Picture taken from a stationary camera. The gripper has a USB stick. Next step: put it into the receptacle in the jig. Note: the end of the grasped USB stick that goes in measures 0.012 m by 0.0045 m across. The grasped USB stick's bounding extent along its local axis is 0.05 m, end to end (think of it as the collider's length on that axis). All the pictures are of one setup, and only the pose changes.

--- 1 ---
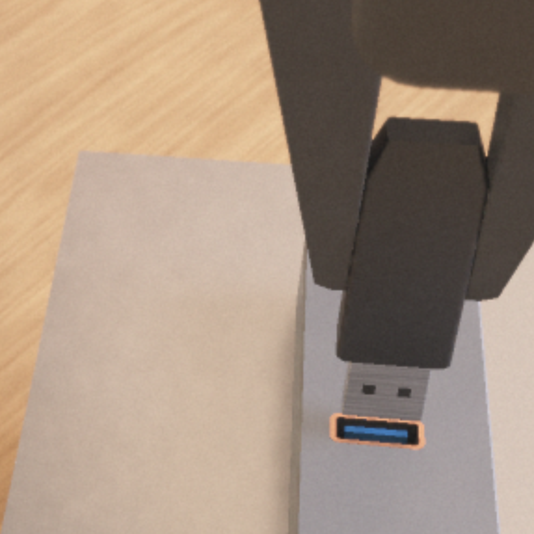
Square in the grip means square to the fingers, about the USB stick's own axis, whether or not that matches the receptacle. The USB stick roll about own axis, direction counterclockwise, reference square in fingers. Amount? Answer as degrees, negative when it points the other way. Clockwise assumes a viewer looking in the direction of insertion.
0
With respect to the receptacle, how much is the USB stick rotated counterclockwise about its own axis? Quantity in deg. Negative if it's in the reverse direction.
0
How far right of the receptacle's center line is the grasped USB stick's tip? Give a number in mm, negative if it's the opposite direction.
0
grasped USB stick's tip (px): (381, 410)
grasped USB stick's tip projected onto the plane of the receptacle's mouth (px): (377, 431)
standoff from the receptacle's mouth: 4 mm

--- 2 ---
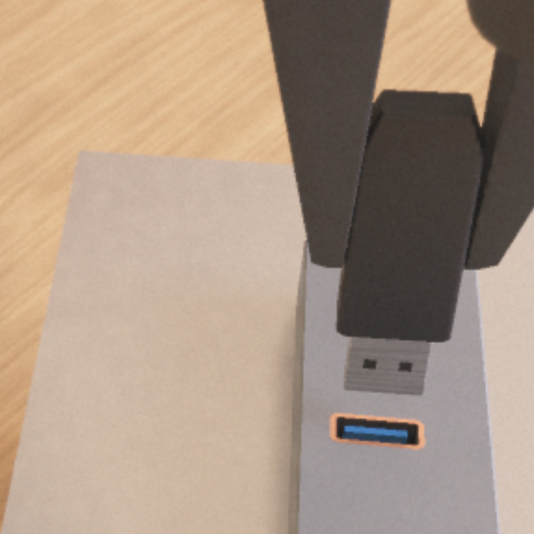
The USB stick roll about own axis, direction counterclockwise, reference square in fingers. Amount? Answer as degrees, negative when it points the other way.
-7
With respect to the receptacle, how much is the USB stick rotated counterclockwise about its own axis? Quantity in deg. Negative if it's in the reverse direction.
0
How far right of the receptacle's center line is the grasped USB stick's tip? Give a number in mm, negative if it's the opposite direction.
0
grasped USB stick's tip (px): (383, 384)
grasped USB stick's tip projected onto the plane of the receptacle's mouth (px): (376, 418)
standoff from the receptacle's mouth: 7 mm

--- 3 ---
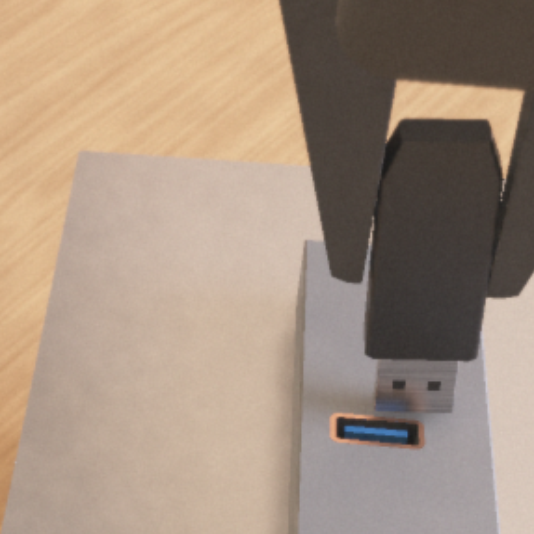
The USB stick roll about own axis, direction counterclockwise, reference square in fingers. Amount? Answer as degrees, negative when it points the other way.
4
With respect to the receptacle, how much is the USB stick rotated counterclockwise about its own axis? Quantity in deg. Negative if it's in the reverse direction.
1
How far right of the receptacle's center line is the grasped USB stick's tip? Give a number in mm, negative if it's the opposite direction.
5
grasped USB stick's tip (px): (412, 404)
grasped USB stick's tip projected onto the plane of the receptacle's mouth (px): (411, 408)
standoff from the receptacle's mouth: 1 mm

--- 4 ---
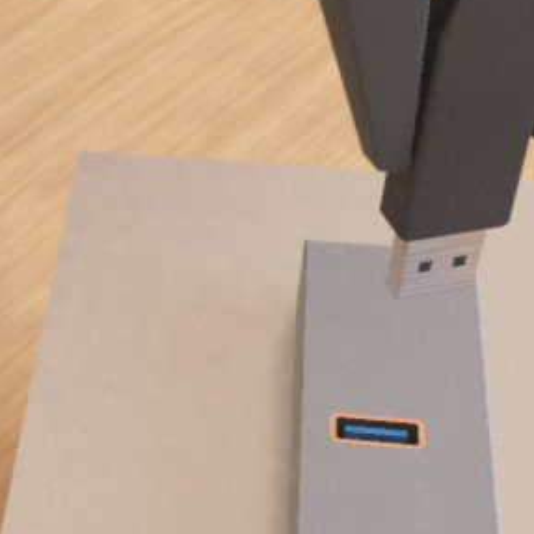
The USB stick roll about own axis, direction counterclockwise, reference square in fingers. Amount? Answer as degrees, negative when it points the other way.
0
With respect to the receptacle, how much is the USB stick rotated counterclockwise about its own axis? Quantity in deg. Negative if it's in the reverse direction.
23
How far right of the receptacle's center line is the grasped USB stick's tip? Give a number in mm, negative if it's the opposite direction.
3
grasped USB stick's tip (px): (428, 286)
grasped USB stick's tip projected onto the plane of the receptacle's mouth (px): (400, 427)
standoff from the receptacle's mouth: 28 mm

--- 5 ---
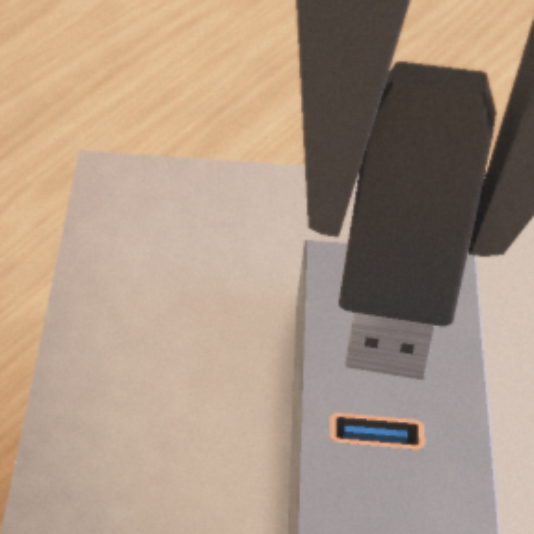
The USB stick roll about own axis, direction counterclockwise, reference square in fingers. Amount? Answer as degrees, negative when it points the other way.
-10
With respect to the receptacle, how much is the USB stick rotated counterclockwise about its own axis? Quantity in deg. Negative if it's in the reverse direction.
-8
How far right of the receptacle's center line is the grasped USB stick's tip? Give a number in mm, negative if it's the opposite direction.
-1
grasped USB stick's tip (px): (385, 365)
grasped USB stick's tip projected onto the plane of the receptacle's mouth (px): (375, 420)
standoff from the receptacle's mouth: 11 mm
